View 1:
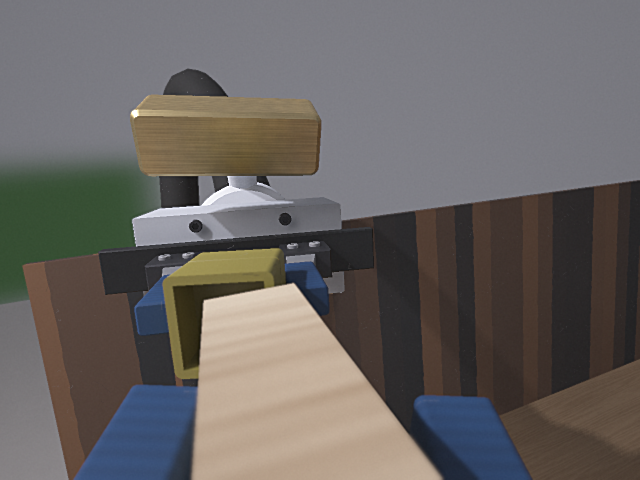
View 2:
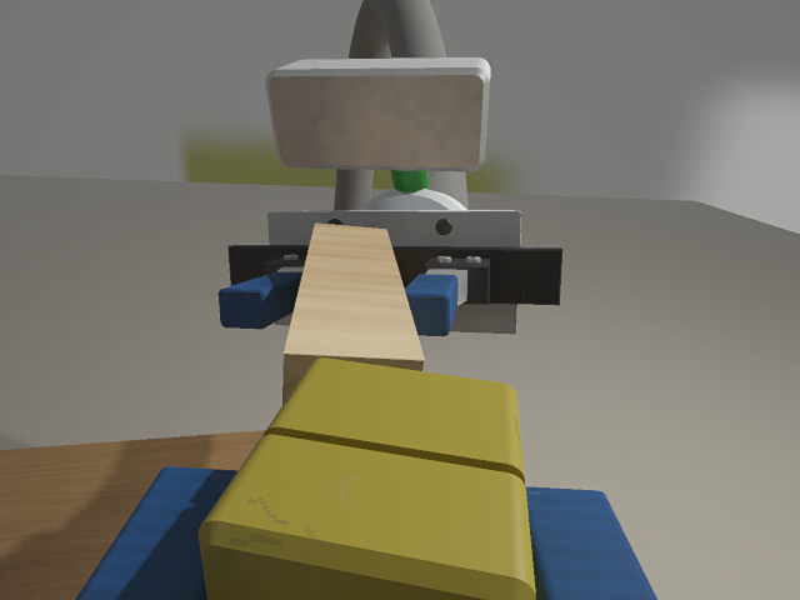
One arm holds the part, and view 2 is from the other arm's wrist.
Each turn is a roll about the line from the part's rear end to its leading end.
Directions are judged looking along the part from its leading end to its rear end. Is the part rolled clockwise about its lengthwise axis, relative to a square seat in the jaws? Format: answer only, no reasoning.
yes

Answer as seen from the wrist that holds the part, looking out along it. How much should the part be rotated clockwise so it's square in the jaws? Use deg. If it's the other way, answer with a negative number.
9.1

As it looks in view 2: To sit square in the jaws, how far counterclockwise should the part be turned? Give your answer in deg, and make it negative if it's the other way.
9.1
